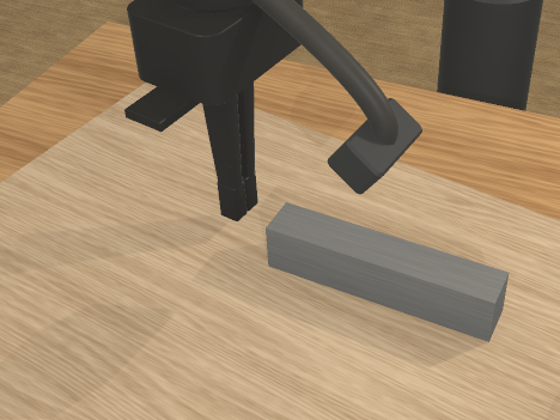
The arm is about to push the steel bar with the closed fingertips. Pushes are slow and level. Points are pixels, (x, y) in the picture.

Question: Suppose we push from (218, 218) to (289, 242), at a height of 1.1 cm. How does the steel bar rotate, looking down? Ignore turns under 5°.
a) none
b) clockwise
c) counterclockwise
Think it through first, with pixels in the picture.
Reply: In the picture, it goes mostly right.
The center of mass is at (383, 269). Projected to the push's height, it's at (382, 275).
The push's line passes through the center of mass.
Pushing right, through the center of mass, slides it with almost no turn.
Answer: a
